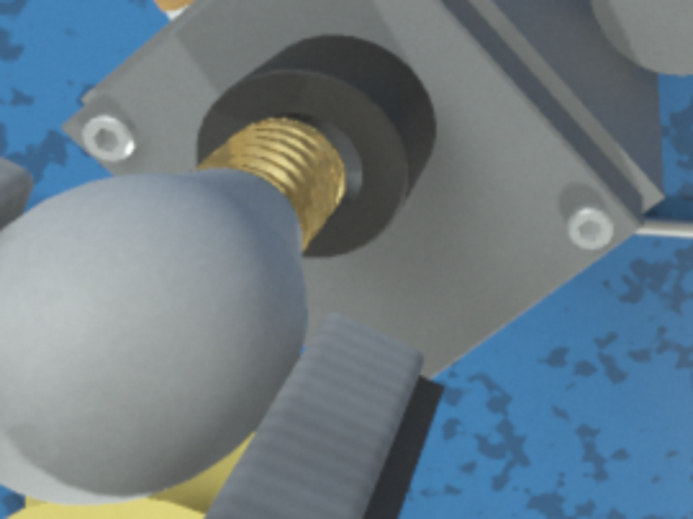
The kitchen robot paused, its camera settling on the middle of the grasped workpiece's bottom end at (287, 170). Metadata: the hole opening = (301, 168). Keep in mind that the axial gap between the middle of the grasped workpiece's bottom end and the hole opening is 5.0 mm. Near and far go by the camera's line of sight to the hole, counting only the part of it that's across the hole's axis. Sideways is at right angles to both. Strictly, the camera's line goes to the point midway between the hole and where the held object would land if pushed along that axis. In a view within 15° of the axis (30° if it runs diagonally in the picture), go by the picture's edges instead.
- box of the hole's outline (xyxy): [240, 113, 362, 221]
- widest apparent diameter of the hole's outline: 124 px
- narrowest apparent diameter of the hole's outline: 105 px
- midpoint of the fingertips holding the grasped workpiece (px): (159, 308)
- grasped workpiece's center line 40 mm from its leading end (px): (54, 419)
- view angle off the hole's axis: 33°
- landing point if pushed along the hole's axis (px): (304, 152)
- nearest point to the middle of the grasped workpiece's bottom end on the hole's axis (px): (285, 187)
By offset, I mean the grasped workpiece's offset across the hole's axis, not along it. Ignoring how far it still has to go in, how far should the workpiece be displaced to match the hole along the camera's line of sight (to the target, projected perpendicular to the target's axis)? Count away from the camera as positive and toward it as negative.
+2.0 mm
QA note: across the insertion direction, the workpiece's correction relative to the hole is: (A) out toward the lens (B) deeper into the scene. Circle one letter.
B
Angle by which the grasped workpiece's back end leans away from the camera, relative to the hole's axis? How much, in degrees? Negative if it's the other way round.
0
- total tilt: 0°
